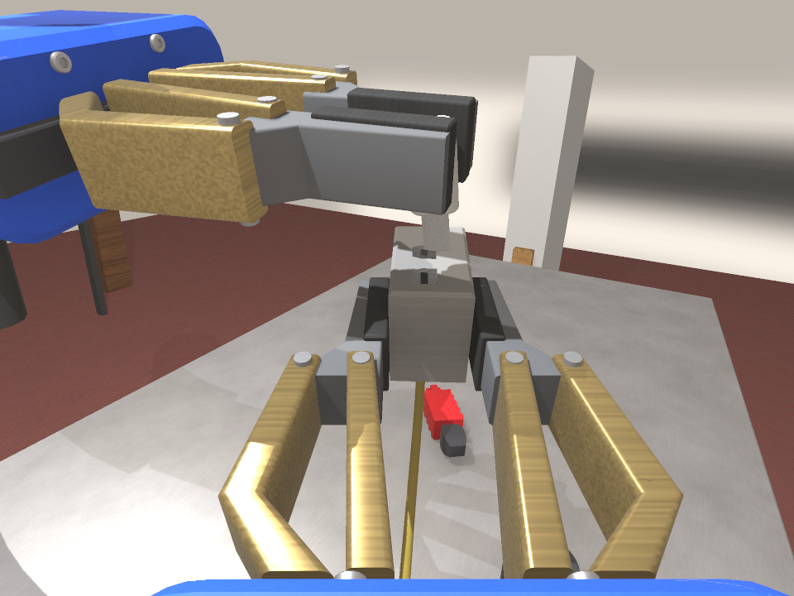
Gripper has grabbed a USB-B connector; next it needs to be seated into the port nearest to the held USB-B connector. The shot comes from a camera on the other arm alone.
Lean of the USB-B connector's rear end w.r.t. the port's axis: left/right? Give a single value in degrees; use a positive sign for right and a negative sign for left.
-6
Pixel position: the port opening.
(424, 275)
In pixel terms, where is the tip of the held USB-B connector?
(437, 244)
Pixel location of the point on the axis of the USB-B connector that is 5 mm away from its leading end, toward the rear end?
(436, 228)
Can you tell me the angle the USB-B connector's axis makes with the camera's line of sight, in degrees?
60°
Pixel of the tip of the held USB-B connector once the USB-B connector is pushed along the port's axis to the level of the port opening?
(435, 277)
